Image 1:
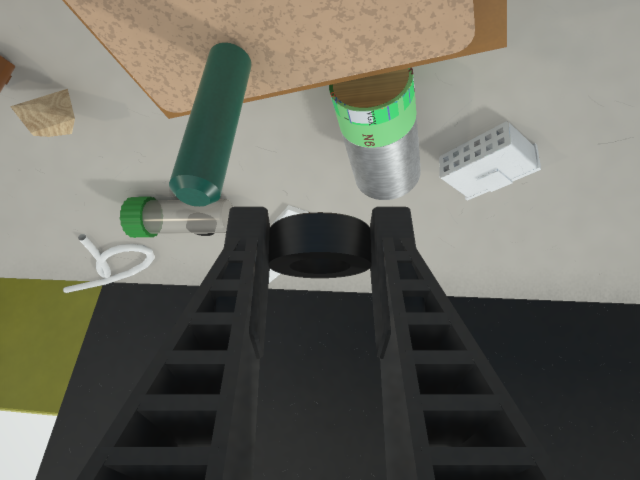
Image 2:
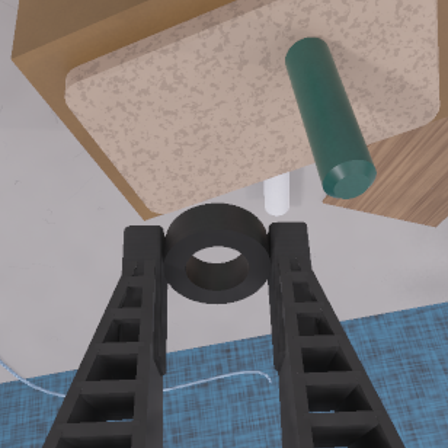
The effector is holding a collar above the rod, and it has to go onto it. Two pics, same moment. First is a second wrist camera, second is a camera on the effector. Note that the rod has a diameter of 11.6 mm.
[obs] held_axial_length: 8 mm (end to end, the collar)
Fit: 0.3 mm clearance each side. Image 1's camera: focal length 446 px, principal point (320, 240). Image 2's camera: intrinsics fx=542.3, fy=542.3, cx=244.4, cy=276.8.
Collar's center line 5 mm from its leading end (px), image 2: (217, 259)
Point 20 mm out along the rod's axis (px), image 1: (170, 279)
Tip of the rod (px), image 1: (193, 197)
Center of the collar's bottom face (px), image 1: (319, 230)
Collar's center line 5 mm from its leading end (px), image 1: (319, 253)
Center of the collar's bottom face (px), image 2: (216, 241)

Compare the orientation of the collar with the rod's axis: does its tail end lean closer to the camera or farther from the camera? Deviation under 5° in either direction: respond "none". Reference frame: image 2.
Closer
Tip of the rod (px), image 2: (351, 186)
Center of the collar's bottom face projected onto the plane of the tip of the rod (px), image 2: (212, 212)
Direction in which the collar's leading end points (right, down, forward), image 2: [-0.06, -0.73, 0.68]
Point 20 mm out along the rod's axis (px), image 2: (378, 265)
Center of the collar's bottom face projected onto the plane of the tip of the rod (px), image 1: (323, 198)

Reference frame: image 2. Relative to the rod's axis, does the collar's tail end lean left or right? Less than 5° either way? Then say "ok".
ok

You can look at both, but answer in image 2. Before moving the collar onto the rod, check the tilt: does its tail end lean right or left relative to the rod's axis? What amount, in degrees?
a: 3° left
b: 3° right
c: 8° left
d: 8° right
a
